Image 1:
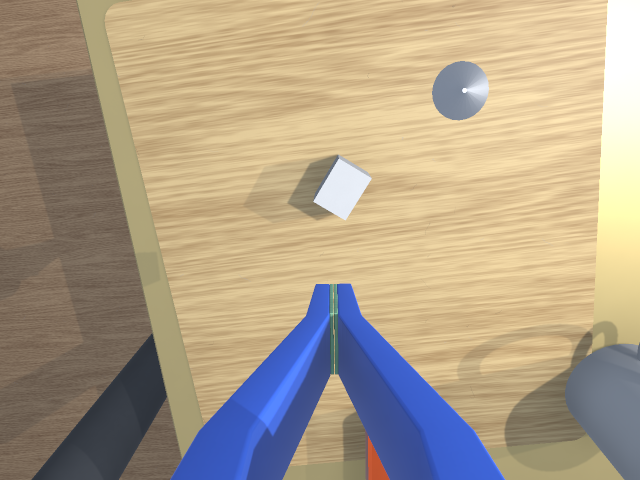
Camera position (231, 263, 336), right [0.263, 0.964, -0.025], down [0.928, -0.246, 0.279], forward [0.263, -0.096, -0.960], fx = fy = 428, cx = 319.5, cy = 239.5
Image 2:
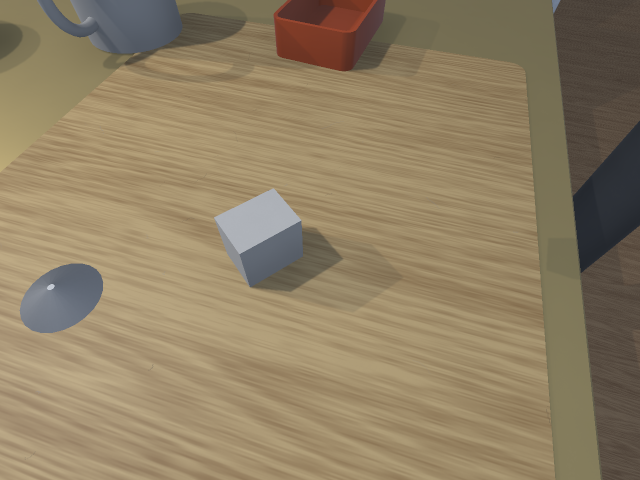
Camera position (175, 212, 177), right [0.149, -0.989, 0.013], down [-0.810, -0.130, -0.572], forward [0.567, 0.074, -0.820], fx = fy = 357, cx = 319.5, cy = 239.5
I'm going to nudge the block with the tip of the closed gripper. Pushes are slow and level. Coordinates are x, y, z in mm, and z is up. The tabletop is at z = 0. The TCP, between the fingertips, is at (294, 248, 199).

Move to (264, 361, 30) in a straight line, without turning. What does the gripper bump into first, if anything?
Nothing
